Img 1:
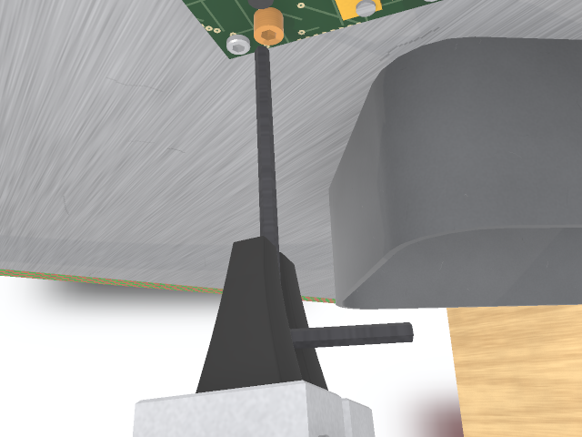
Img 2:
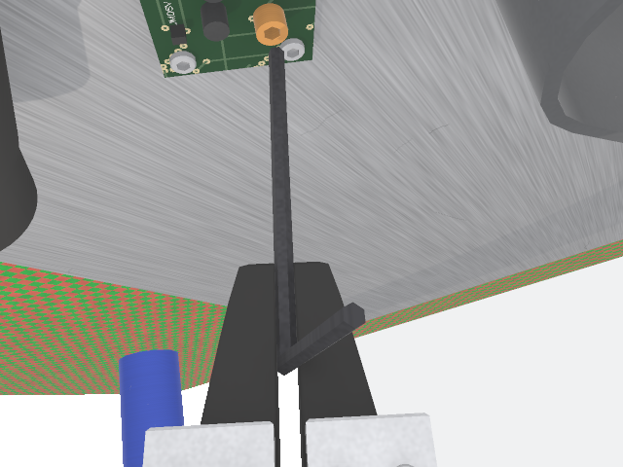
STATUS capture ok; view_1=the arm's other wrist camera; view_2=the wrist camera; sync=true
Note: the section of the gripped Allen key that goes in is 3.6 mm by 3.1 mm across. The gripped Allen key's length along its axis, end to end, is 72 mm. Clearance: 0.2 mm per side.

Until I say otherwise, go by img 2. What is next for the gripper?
Tilt the gripped Allen key's back end 7 deg right and 5 deg away from the camera, pivoting on its leading end. Twist it 21 deg counterclockwise, as seen from its back end. Shift the gripped Allen key 2.0 mm toward the camera. Then guide it straight in.
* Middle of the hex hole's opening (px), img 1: x=268, y=35
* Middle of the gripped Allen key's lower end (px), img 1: x=261, y=50
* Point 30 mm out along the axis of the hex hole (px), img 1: x=271, y=146
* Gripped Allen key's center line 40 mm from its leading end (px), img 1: x=267, y=192
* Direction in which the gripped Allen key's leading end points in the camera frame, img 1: [-0.06, -0.89, 0.46]
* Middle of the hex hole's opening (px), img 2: x=272, y=33
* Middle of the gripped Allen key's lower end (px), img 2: x=276, y=51
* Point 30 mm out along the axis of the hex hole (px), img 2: x=295, y=146
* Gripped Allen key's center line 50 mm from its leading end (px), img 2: x=283, y=252
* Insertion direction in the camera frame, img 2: [-0.18, -0.91, 0.38]
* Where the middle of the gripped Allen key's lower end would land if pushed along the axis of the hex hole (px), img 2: x=273, y=40
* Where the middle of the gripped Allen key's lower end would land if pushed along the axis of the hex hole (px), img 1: x=261, y=38
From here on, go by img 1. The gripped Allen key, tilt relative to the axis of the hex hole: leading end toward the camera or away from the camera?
Away
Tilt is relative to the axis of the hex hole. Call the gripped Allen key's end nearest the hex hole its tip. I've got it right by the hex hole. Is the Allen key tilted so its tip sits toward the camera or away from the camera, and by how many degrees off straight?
Tip away from the camera, 9°
